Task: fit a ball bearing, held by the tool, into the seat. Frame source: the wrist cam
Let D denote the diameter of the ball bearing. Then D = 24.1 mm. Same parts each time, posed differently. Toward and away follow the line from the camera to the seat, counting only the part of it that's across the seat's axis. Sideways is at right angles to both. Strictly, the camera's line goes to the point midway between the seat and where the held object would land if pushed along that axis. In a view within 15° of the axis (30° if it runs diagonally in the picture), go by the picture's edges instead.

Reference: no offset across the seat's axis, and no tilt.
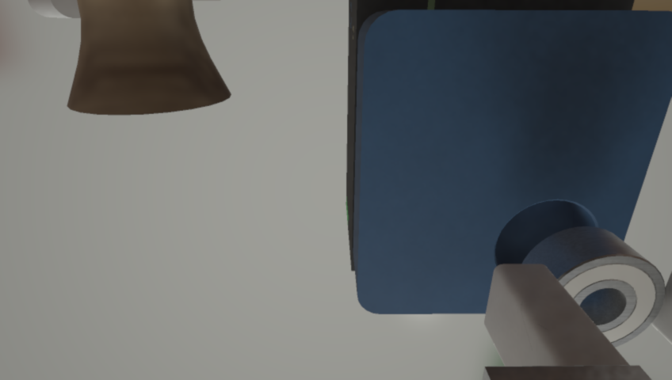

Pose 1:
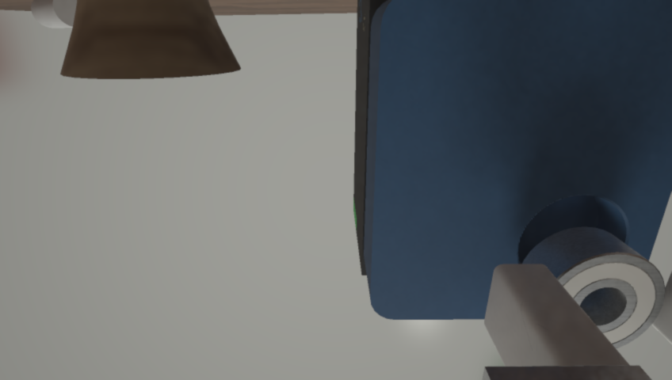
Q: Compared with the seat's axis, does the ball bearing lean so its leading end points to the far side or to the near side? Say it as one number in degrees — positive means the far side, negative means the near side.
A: 0
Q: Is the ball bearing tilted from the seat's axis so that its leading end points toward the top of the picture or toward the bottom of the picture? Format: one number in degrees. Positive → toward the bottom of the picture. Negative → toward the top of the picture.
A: 0
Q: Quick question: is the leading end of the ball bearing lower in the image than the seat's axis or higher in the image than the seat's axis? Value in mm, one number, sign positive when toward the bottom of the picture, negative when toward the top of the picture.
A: 5
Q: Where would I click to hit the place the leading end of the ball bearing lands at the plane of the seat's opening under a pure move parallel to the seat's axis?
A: (557, 261)
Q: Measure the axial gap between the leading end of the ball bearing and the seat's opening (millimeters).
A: 6

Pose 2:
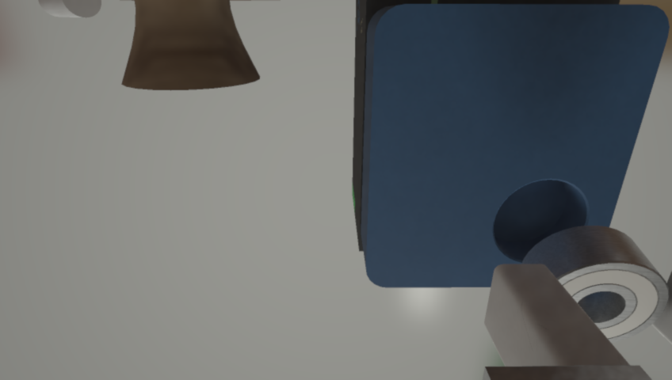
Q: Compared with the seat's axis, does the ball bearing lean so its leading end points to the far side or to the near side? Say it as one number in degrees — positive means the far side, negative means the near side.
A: -2
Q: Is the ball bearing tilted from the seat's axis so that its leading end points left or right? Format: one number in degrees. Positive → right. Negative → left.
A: 11
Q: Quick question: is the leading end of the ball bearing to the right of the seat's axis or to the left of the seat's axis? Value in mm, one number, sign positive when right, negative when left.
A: -1
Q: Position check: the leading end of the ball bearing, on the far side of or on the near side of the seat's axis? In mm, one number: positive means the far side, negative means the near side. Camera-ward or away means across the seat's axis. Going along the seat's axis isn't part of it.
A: -2
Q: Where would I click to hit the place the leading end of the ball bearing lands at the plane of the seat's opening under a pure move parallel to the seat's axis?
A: (532, 223)
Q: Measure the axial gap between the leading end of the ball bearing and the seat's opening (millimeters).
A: 21

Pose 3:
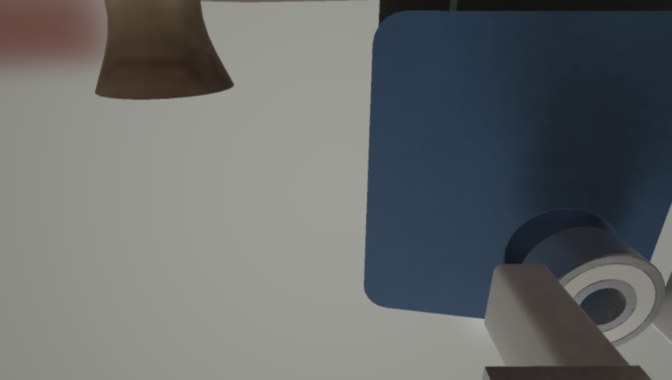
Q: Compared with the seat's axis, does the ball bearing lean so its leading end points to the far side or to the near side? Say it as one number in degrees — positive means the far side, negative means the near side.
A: -6
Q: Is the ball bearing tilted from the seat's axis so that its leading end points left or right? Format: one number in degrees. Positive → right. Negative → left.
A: -8
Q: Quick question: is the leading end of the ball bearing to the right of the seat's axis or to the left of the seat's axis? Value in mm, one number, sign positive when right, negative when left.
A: 0
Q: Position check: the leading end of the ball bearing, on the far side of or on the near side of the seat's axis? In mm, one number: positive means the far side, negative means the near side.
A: 0
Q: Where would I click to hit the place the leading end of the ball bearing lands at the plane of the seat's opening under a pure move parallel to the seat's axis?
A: (561, 256)
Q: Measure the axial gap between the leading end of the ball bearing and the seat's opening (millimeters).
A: 7

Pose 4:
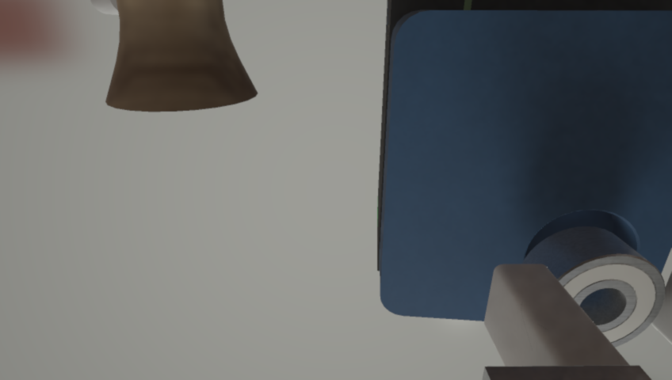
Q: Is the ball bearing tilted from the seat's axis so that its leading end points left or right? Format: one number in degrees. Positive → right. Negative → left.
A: -5
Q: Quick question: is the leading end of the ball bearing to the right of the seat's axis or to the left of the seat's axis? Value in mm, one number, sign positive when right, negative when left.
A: -4
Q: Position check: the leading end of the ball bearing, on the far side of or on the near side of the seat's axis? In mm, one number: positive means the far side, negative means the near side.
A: -3
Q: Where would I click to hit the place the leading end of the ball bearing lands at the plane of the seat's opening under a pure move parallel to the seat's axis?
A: (558, 256)
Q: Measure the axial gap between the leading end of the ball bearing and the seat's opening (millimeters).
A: 7
